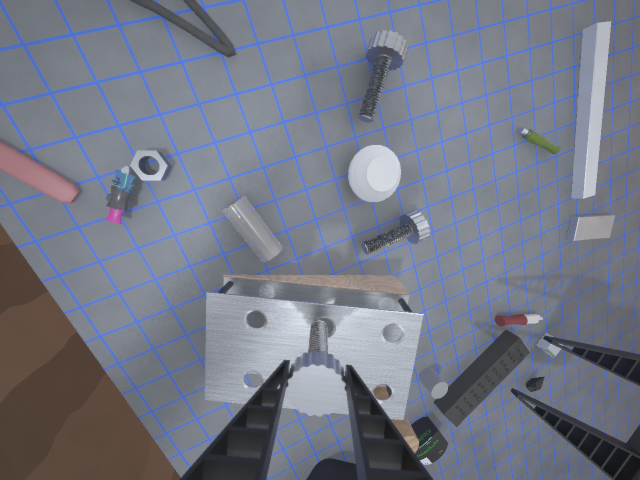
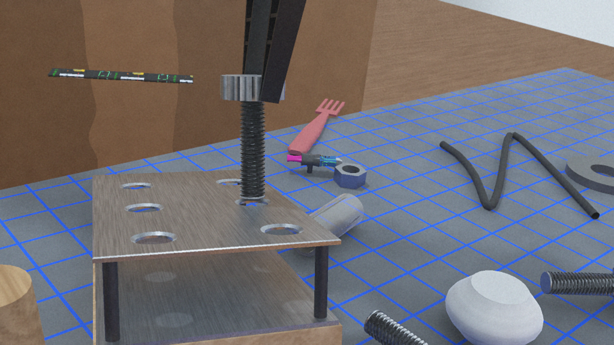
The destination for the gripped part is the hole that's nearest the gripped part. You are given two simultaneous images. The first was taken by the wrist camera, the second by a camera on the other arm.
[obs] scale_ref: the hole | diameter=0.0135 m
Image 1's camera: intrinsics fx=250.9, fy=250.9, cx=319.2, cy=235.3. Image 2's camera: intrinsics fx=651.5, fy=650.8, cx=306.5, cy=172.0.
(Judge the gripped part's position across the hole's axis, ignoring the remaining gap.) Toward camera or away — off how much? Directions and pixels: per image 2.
4 mm away from the camera.
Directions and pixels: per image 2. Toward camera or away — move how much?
4 mm toward the camera.
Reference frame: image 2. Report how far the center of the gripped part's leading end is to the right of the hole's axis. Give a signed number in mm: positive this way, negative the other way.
0
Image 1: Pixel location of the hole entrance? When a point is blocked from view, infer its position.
[324, 327]
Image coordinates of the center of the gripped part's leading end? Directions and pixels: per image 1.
[319, 327]
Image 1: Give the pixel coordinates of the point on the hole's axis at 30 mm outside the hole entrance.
[323, 355]
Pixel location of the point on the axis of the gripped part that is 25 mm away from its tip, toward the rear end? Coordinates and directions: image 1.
[317, 350]
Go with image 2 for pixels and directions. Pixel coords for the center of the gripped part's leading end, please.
[252, 196]
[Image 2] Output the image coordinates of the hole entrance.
[253, 201]
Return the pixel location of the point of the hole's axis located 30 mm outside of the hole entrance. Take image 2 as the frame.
[253, 136]
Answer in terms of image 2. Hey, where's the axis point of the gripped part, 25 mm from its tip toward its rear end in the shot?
[252, 142]
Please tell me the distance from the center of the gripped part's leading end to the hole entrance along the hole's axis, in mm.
2
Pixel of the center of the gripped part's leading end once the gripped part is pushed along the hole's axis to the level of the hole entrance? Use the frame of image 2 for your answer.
[252, 200]
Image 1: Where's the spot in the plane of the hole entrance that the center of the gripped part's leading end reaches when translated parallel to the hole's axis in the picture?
[319, 326]
